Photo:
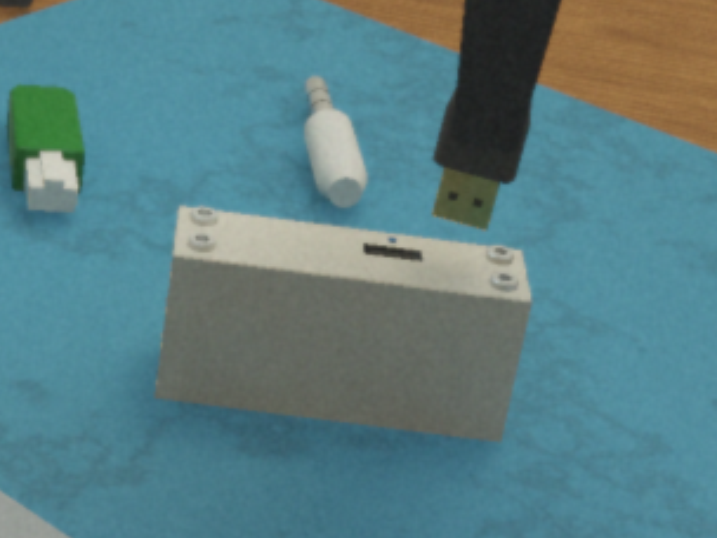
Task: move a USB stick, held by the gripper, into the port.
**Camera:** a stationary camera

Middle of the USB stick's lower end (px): (460, 219)
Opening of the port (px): (393, 252)
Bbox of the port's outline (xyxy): [363, 242, 423, 261]
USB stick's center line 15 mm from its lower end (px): (477, 155)
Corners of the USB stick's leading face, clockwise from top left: (434, 207), (489, 223), (487, 231), (431, 216)
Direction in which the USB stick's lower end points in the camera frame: [-0.19, 0.88, 0.43]
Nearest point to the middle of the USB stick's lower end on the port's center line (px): (400, 213)
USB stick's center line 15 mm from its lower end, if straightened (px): (473, 155)
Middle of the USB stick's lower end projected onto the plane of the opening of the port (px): (452, 258)
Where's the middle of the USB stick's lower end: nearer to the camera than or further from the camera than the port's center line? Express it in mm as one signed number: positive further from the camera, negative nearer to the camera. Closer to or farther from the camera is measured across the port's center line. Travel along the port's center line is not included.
2.5
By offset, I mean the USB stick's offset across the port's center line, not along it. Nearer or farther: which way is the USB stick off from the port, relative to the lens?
Farther
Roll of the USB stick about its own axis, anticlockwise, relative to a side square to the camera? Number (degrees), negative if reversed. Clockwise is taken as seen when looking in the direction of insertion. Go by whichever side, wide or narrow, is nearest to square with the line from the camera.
-2
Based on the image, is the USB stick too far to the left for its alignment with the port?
No
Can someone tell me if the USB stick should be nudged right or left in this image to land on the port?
It should be nudged left.
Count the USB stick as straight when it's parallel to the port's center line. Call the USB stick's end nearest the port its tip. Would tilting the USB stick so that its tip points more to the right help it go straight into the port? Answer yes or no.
yes
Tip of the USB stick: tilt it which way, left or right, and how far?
3° to the right
